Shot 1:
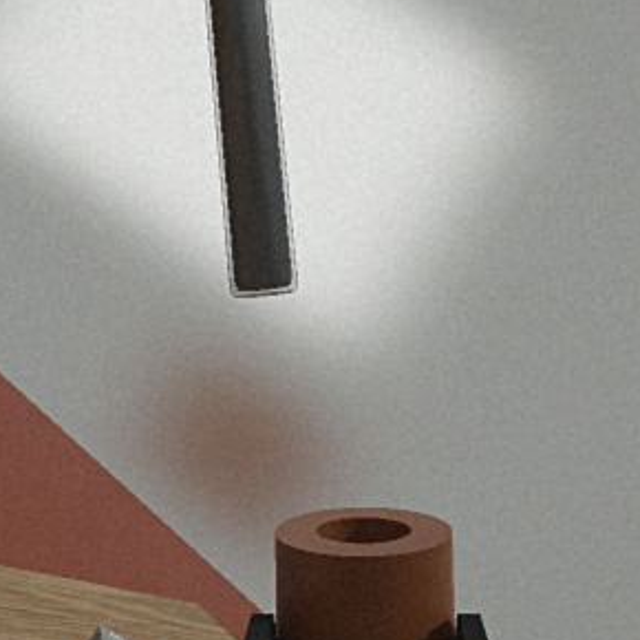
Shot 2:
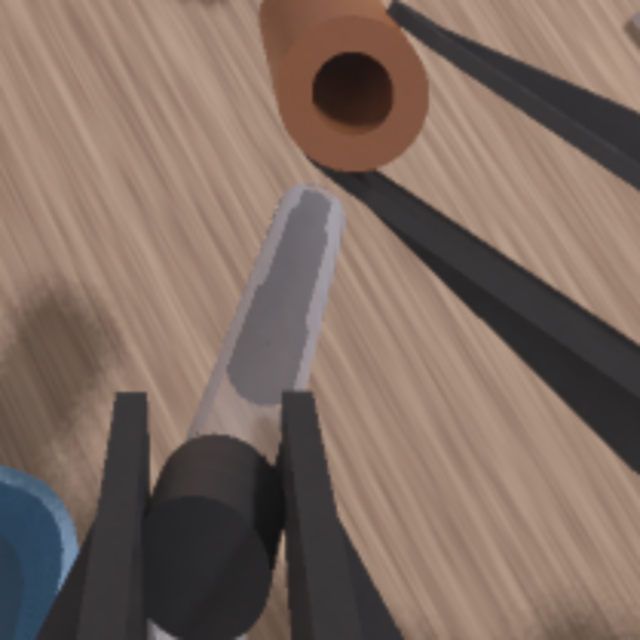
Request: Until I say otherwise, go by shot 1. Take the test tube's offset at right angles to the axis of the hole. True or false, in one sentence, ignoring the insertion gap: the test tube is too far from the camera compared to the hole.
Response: True, it is too far from the camera.
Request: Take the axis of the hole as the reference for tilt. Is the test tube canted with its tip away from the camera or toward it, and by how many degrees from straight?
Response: Tip toward the camera, 8°
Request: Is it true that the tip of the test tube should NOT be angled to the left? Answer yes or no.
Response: no
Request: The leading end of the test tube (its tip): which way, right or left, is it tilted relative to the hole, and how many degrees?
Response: Right, 5°
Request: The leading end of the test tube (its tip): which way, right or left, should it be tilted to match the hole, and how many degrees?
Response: Left, 5°
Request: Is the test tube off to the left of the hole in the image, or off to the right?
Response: It's off to the left.
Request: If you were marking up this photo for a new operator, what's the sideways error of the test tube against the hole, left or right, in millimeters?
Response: Left, 12 mm
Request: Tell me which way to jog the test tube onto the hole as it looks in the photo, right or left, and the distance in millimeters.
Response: Right, 12 millimeters
